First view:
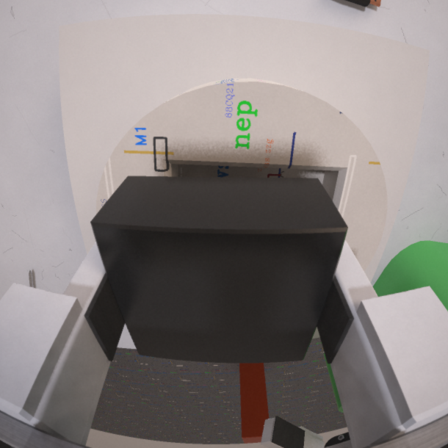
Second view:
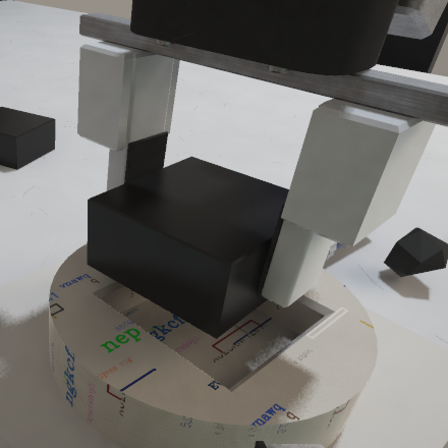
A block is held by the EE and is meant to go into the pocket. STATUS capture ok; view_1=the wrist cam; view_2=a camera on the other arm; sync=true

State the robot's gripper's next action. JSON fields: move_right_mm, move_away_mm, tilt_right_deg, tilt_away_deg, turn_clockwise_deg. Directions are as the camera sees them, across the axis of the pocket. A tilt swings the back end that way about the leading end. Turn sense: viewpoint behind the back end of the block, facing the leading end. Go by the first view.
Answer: {"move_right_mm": 9.6, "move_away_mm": 2.5, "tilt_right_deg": 2, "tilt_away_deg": -1, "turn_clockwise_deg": 3}
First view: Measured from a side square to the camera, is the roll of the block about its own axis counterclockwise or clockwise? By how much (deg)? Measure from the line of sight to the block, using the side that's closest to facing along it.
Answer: counterclockwise, 4 degrees
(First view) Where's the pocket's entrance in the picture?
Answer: [251, 242]
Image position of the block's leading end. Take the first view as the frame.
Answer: [222, 252]
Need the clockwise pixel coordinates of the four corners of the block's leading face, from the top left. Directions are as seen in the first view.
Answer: [130, 176], [315, 179], [291, 303], [155, 300]
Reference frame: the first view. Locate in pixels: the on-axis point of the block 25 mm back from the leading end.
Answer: [218, 315]
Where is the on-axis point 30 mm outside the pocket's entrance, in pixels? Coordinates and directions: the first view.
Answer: [259, 309]
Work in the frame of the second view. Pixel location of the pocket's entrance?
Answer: [212, 302]
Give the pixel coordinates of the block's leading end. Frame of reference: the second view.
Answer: [196, 268]
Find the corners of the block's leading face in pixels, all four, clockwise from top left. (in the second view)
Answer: [89, 266], [183, 218], [304, 270], [215, 338]
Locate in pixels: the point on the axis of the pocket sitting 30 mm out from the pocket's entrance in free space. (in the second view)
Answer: [232, 222]
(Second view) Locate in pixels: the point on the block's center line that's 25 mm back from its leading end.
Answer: [207, 200]
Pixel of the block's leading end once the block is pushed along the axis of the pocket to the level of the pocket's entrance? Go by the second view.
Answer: [192, 287]
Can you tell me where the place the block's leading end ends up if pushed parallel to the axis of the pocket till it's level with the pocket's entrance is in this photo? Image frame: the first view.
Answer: [222, 238]
